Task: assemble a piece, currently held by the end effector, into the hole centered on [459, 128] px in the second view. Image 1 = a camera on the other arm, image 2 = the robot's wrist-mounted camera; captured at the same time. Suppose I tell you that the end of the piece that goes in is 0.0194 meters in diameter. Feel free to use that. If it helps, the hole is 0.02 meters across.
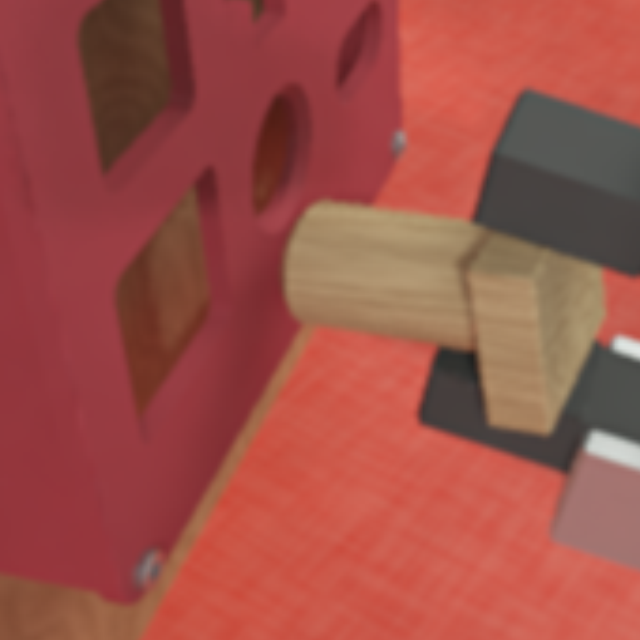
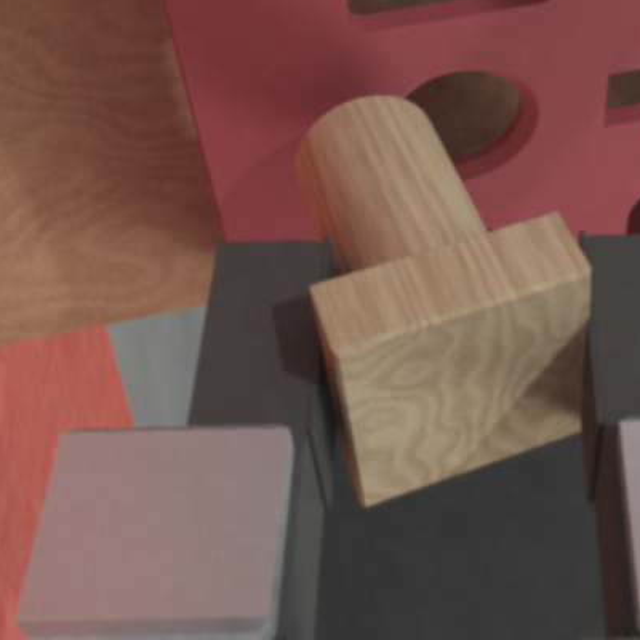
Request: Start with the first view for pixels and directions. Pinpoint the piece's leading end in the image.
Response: x=306, y=261
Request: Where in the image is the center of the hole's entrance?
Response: x=283, y=158
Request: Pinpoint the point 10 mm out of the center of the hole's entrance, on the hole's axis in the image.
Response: x=345, y=167
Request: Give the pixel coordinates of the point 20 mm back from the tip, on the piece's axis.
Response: x=423, y=278
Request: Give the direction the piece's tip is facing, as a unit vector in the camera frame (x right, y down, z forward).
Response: [-0.96, -0.11, 0.27]
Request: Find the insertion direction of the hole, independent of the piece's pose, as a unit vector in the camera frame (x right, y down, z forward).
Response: [-0.98, -0.15, 0.10]
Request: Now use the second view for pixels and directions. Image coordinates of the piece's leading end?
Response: x=361, y=144
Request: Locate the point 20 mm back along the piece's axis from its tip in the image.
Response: x=405, y=244
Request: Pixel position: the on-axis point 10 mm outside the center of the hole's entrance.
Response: x=475, y=180
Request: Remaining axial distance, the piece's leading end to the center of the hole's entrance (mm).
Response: 5.1 mm
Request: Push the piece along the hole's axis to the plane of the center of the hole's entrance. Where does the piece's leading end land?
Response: x=355, y=117
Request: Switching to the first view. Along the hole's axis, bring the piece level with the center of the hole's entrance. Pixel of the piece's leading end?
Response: x=275, y=256
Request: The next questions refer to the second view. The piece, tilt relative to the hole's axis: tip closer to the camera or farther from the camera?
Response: farther
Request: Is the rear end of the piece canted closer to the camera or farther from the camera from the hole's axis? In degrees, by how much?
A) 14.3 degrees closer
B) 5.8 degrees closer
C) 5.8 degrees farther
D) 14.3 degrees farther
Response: B
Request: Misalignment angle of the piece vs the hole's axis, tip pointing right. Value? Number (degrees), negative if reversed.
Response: -7.8
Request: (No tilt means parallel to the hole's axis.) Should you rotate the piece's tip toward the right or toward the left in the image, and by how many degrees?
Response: Toward the right, 7.8°
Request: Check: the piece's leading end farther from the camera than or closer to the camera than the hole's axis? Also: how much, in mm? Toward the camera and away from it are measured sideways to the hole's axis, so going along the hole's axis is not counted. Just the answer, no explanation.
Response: 7.9 mm closer
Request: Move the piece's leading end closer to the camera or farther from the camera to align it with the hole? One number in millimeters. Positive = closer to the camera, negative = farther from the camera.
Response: -7.9
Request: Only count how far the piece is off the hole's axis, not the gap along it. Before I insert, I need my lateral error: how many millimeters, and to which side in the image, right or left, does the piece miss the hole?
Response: 13.8 mm, left
